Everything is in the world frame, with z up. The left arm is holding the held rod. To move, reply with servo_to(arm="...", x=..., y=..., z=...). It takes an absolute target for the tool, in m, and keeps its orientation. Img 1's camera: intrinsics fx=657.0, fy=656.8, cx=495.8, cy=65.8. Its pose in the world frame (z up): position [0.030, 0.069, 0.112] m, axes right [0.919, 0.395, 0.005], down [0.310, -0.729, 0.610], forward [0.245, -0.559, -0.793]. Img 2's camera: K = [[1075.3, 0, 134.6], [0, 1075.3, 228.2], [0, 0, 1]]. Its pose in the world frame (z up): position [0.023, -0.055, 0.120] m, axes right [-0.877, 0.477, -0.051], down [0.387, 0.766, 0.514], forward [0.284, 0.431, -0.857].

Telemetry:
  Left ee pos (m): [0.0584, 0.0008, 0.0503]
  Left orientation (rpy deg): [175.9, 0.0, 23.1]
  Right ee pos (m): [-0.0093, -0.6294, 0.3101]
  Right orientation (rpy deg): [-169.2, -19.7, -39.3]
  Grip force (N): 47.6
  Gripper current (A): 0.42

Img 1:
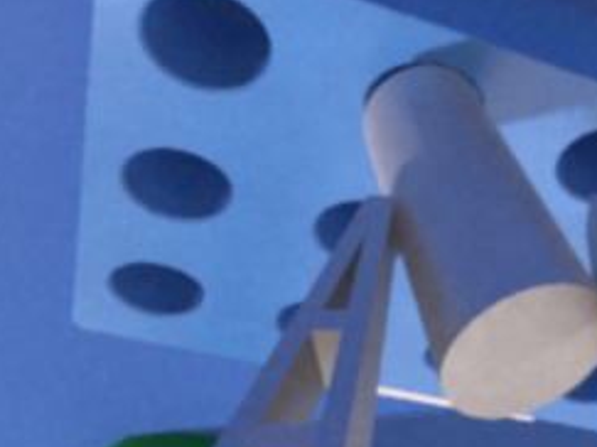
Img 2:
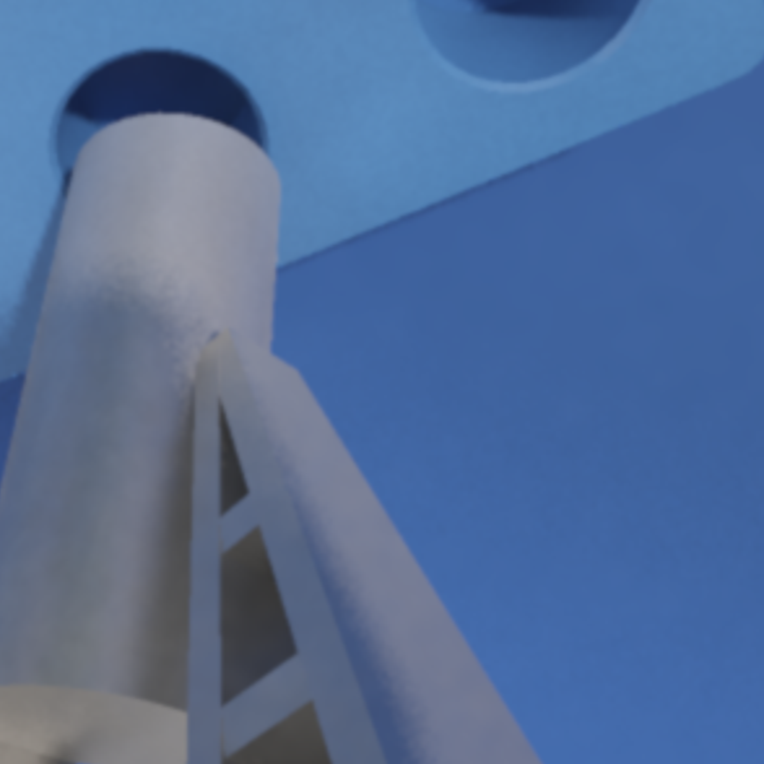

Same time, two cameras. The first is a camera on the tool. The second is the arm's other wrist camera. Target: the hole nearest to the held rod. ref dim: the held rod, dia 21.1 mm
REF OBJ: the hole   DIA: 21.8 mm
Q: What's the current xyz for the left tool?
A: [0.0584, 0.0008, 0.0503]
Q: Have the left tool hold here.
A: servo_to(arm="left", x=0.0584, y=0.0008, z=0.0503)
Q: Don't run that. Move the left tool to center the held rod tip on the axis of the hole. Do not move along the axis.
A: servo_to(arm="left", x=0.0594, y=-0.0016, z=0.0503)
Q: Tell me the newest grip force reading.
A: 47.6 N
